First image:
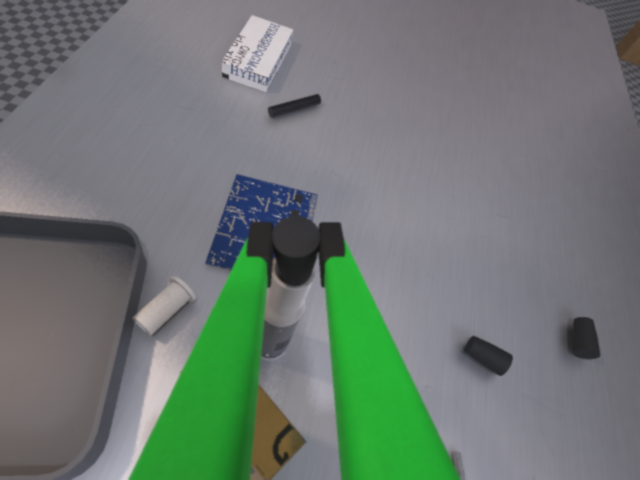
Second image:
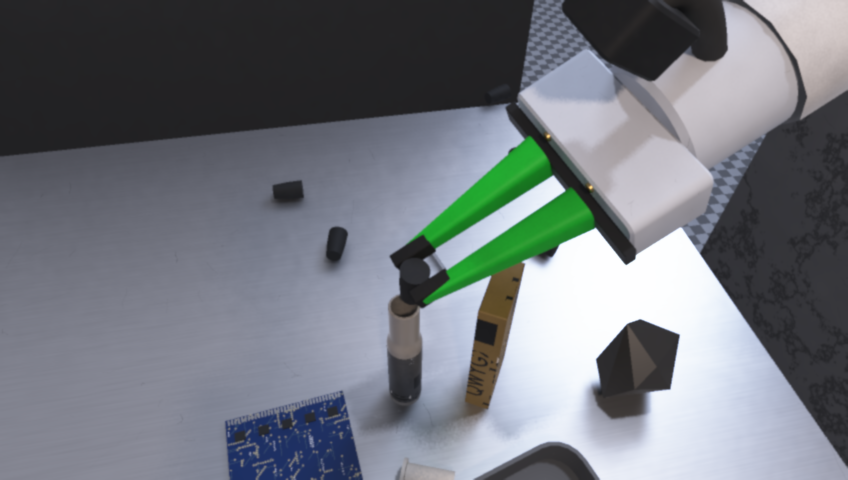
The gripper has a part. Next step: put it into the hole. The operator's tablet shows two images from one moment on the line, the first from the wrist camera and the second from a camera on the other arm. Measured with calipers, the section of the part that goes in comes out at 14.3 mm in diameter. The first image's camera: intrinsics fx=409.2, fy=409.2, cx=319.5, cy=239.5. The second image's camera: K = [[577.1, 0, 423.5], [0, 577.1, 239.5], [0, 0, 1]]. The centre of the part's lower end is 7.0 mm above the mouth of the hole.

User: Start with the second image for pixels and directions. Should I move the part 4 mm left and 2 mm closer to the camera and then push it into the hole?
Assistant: No. Swing the part's upper end 4° left and 8° farther from the camera, pivoting on its tip. Then make that move, and push it straight in.
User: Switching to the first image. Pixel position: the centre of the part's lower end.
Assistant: (296, 270)
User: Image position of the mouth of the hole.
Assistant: (293, 268)
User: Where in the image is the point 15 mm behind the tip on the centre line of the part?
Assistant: (296, 250)
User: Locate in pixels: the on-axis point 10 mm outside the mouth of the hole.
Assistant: (297, 256)
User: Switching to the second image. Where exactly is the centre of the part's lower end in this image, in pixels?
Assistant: (411, 295)
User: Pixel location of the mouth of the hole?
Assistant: (404, 305)
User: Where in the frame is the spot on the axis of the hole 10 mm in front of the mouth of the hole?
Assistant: (403, 294)
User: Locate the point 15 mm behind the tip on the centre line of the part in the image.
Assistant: (413, 280)
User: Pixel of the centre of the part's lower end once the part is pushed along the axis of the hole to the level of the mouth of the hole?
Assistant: (411, 303)
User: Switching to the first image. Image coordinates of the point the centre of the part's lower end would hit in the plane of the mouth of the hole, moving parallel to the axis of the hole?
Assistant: (293, 279)
